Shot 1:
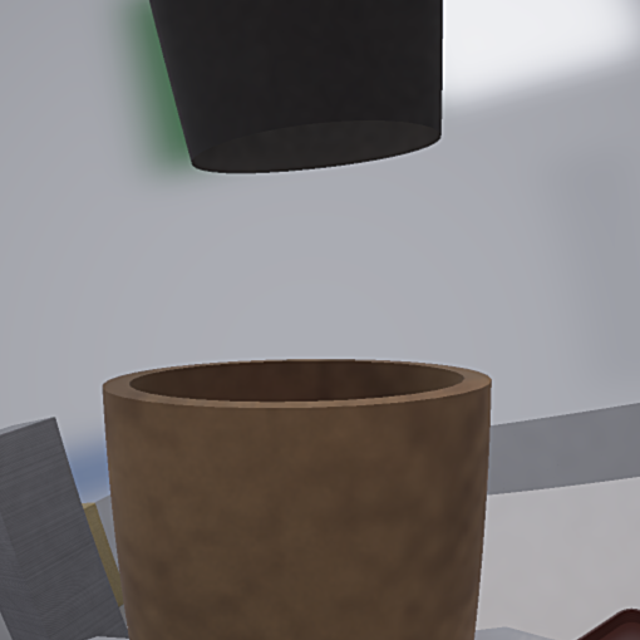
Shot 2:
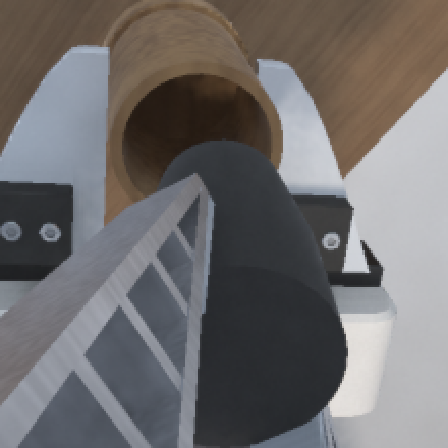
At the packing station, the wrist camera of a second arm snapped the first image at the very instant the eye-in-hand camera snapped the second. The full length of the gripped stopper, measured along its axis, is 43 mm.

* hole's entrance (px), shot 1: [296, 375]
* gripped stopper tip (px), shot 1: [316, 150]
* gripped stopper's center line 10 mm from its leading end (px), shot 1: [303, 40]
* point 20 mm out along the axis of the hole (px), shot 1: [293, 142]
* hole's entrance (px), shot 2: [198, 148]
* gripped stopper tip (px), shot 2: [221, 196]
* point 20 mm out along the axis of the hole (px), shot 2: [212, 192]
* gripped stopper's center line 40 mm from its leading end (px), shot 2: [230, 349]
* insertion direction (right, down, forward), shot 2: [-0.18, -0.49, 0.85]
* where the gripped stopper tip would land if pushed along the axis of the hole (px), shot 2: [207, 155]
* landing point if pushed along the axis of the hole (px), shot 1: [319, 377]
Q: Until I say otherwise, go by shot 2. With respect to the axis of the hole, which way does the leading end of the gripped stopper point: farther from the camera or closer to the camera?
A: closer
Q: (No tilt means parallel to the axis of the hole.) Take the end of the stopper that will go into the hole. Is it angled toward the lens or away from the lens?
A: Toward the lens
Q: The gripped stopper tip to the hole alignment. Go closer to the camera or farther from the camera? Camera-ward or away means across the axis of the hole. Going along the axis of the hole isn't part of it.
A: closer
